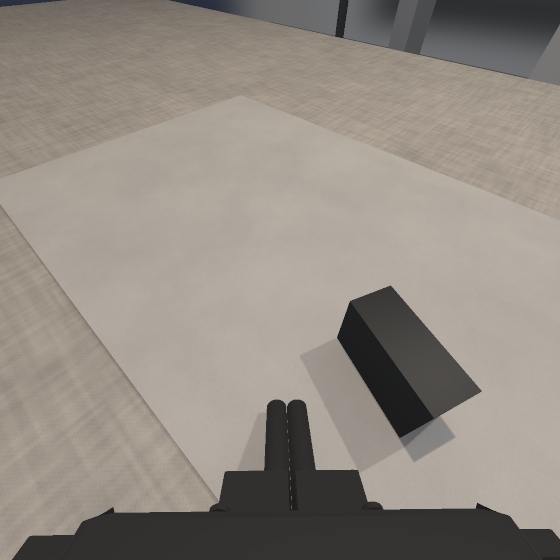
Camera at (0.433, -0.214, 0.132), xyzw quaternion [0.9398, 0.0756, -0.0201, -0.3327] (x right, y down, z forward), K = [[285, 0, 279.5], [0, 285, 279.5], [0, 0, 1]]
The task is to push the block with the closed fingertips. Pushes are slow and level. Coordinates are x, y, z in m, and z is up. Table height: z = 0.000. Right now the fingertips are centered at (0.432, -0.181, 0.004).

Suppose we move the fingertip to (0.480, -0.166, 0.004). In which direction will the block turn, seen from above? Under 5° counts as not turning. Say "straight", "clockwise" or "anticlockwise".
anticlockwise

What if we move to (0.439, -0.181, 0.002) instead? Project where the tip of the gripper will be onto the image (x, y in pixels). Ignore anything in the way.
(302, 414)

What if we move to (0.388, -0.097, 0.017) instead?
(232, 240)
